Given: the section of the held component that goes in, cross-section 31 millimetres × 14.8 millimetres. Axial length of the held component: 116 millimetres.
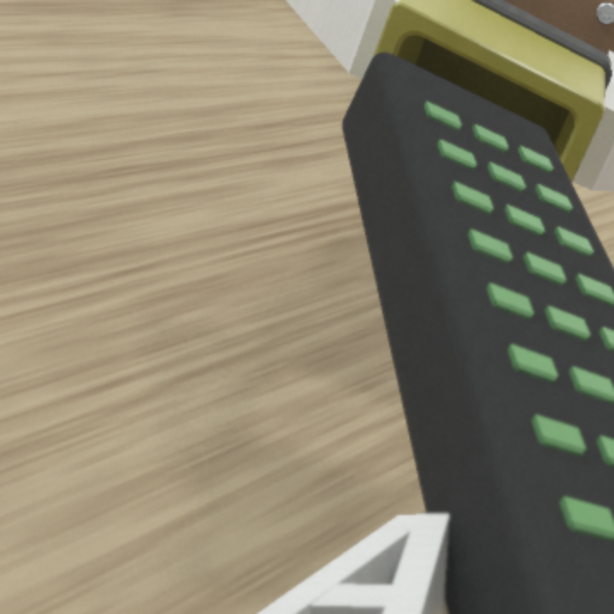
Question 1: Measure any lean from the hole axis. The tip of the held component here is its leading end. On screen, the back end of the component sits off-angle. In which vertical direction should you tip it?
Up

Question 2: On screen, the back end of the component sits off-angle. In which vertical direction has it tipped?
Down

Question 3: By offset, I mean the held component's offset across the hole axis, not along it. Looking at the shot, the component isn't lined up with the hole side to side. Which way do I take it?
Right

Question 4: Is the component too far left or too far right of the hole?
left

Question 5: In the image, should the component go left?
No

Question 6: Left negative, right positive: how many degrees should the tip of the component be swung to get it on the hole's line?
15°

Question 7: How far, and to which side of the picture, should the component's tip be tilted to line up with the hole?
15° to the right

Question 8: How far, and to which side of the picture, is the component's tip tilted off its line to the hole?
15° to the left

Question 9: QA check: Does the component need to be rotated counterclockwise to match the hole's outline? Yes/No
Yes

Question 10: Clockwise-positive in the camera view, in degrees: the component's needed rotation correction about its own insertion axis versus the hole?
-5°
